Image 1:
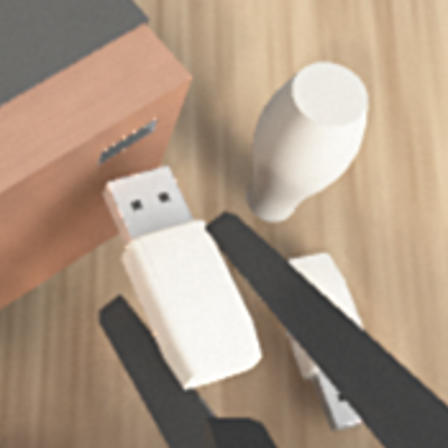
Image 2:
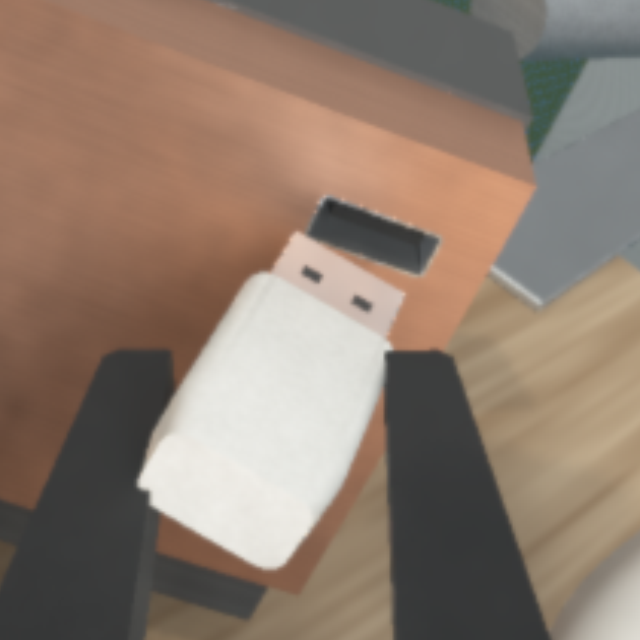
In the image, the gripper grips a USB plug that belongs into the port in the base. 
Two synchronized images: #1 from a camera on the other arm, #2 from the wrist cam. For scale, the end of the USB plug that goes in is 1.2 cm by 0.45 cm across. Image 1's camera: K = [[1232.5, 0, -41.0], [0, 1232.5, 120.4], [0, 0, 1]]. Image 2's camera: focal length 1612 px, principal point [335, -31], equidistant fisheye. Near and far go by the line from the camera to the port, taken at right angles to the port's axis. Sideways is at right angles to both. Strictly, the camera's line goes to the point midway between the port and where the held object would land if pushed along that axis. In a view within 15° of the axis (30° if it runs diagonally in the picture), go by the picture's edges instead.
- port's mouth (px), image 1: [127, 141]
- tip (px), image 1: [135, 179]
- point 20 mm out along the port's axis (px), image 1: [198, 226]
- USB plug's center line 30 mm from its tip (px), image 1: [204, 332]
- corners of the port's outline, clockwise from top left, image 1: [102, 151], [156, 118], [152, 131], [98, 164]
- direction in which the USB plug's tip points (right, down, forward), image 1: [-0.32, -0.83, 0.45]
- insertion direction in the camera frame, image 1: [-0.56, -0.73, 0.39]
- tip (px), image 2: [340, 278]
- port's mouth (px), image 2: [373, 237]
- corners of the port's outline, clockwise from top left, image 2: [325, 196], [441, 238], [420, 276], [306, 235]
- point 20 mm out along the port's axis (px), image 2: [378, 358]
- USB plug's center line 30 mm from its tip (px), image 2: [251, 451]
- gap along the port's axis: 6.1 mm
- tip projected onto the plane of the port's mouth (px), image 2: [340, 244]
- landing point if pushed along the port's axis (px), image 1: [114, 154]
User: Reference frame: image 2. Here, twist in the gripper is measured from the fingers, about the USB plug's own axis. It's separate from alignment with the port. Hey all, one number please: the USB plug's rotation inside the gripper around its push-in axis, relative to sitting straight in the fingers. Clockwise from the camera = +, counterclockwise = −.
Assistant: 27°
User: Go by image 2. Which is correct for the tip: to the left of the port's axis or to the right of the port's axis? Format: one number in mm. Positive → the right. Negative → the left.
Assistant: -3.3
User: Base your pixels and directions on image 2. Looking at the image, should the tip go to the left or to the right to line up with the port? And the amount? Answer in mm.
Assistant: right, 3.3 mm
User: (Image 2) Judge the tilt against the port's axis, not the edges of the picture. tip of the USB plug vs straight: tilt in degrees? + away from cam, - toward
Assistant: +6°
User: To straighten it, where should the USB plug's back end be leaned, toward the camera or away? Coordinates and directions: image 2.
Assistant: It should be leaned away from the camera.
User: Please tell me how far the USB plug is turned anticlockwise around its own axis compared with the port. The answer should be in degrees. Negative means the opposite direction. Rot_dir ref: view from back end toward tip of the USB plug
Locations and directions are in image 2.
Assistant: -3
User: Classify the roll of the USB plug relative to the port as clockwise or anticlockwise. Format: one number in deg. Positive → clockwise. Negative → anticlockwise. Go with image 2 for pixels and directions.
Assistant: 3
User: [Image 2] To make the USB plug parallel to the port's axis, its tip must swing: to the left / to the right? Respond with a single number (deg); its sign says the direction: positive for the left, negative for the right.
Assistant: 14
